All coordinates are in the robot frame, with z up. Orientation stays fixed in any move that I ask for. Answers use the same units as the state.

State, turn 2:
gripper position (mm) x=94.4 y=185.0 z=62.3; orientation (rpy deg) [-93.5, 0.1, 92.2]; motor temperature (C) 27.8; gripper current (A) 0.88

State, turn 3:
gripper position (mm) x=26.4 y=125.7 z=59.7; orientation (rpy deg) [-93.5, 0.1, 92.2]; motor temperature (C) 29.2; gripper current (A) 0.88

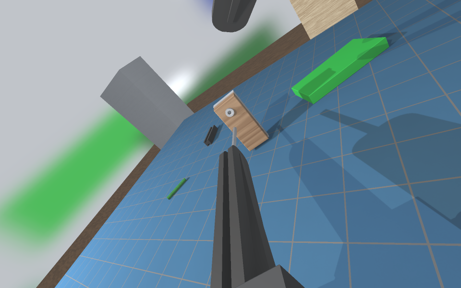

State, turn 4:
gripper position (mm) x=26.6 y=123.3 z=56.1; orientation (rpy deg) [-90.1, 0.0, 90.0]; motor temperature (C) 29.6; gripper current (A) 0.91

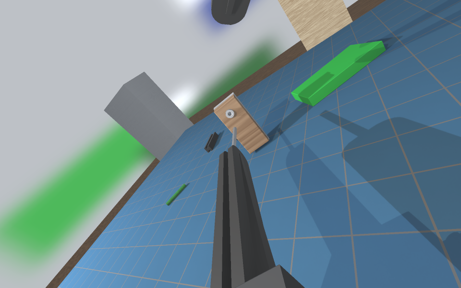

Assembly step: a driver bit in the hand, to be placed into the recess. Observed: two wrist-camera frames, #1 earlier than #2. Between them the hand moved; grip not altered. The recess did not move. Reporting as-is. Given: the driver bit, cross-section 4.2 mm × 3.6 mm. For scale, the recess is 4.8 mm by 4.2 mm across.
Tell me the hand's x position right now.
26.6
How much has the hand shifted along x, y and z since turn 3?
x=0.2 y=-2.4 z=-3.6
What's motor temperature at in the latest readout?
29.6 C
